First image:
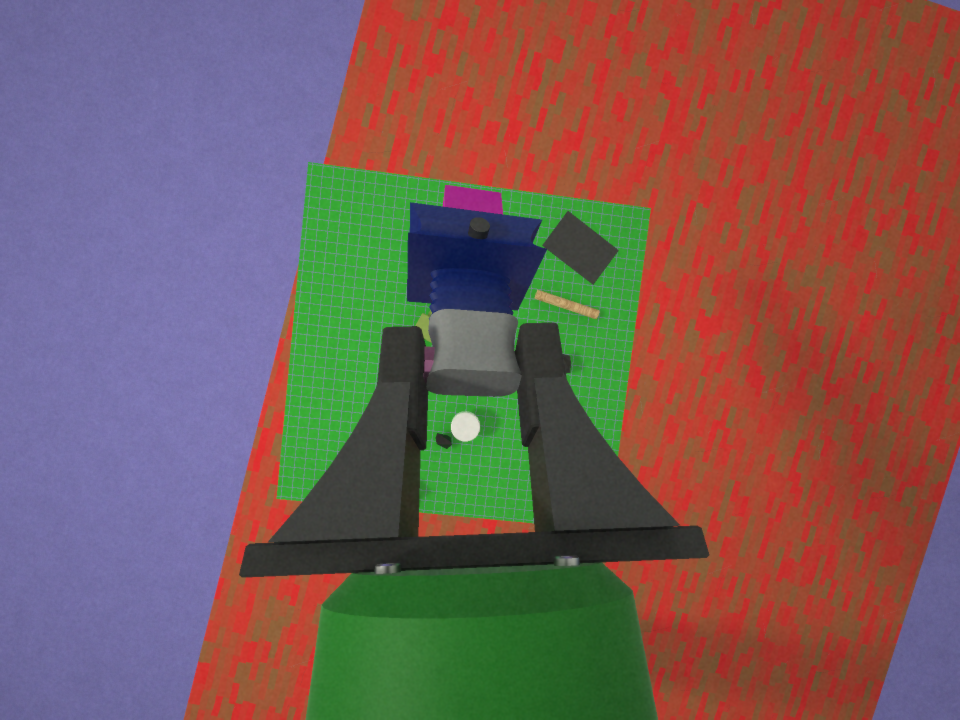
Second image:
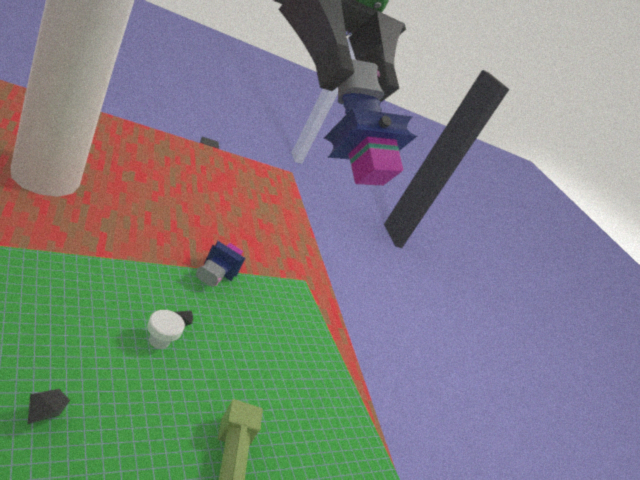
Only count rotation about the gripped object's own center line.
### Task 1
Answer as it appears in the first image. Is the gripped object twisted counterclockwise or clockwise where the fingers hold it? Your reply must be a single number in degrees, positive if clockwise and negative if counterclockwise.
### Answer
10
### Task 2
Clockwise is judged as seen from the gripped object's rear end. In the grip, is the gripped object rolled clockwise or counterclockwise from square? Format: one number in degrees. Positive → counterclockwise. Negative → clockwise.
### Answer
-10
